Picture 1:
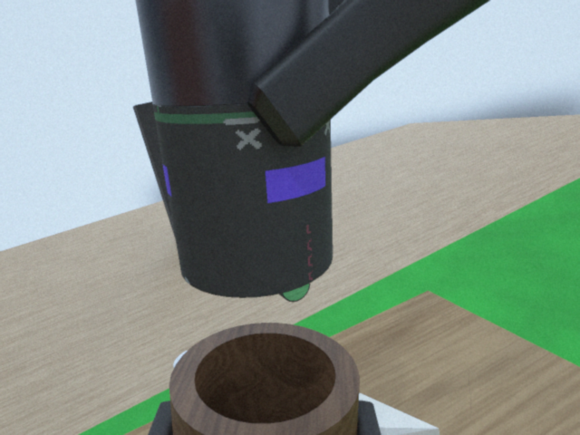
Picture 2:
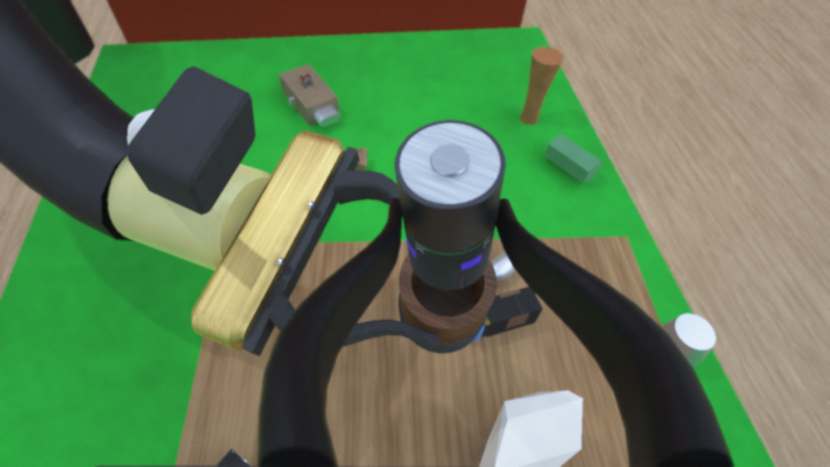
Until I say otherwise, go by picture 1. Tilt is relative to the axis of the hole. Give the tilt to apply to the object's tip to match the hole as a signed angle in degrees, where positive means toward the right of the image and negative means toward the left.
-3.9°

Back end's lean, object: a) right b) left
b

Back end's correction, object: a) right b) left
a

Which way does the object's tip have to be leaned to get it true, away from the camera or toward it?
Toward

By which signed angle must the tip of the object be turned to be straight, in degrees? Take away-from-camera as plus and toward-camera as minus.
-4.9°

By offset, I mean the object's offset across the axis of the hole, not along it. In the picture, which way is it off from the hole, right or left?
left

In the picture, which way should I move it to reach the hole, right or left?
right

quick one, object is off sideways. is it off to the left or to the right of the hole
to the left

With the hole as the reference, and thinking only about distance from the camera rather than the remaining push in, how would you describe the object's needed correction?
Further from the camera

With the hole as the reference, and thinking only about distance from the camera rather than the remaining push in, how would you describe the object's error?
Closer to the camera than the target
